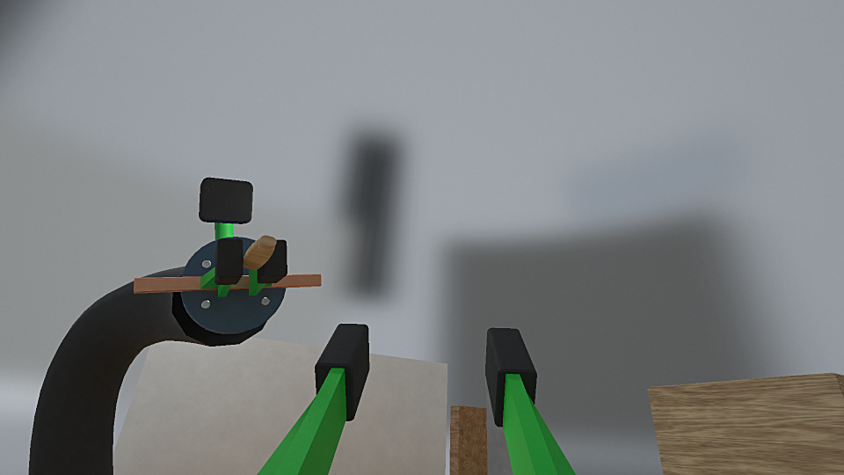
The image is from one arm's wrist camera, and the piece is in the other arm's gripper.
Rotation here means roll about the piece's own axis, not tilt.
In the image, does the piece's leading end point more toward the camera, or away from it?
Toward
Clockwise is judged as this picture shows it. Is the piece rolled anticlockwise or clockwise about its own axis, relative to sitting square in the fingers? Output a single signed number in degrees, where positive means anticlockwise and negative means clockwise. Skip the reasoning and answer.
-15
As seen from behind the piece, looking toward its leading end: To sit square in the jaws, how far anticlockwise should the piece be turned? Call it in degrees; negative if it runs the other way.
-15
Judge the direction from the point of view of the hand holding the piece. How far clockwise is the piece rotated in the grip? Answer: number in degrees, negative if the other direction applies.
-15
